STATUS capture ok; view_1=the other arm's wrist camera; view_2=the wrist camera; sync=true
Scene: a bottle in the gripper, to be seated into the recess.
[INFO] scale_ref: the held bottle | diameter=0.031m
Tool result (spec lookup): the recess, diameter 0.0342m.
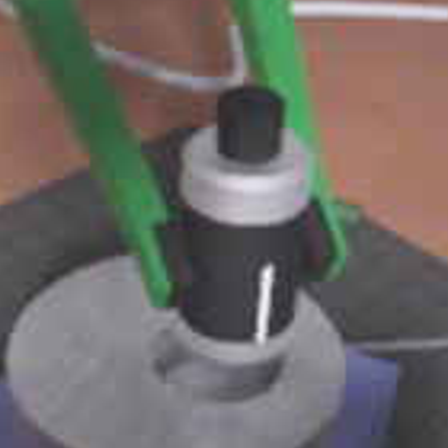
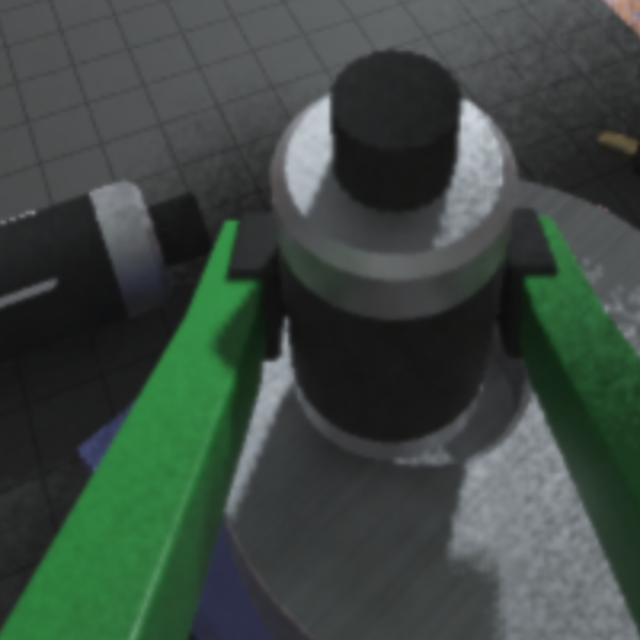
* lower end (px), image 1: (234, 331)
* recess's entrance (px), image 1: (217, 355)
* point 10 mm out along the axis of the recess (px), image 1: (219, 326)
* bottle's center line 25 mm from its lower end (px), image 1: (240, 253)
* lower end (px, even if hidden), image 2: (388, 368)
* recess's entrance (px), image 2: (422, 361)
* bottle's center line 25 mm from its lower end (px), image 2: (390, 287)
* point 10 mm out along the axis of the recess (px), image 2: (424, 329)
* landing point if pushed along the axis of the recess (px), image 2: (387, 381)
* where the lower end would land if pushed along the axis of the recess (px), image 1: (233, 343)
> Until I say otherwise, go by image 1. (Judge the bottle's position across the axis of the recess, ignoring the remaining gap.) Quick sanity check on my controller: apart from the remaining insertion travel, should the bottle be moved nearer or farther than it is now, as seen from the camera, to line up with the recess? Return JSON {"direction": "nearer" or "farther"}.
{"direction": "nearer"}
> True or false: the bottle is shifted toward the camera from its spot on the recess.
False
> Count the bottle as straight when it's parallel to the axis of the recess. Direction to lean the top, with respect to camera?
Toward the camera.
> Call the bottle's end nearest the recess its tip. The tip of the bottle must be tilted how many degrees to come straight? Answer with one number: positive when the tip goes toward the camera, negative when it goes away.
-2°
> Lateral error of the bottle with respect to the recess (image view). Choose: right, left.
Right
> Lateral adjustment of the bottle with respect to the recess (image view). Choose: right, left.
Left
